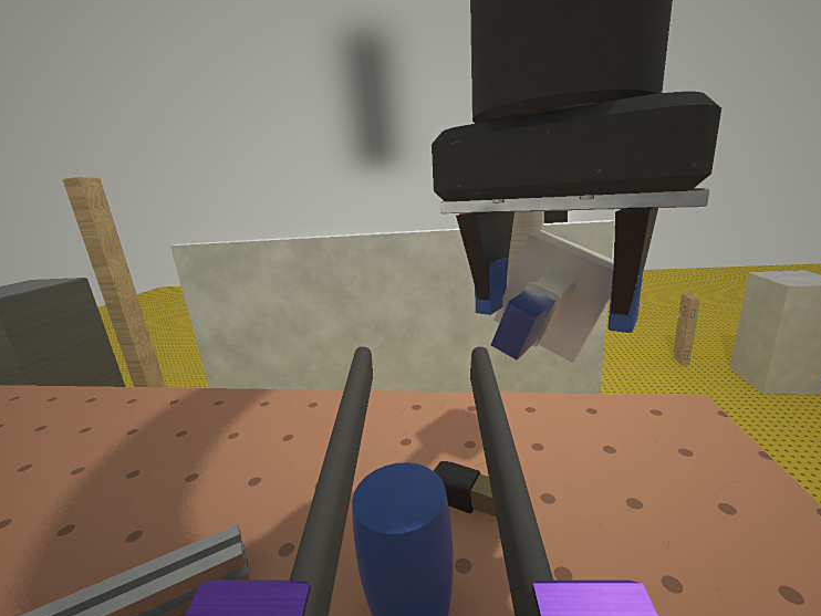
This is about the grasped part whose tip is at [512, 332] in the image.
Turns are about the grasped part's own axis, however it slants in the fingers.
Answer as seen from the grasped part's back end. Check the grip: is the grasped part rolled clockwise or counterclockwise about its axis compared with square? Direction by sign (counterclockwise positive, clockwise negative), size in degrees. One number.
22

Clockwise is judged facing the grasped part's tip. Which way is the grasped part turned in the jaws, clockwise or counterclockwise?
Clockwise

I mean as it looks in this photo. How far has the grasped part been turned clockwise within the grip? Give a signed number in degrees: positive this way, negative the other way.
22
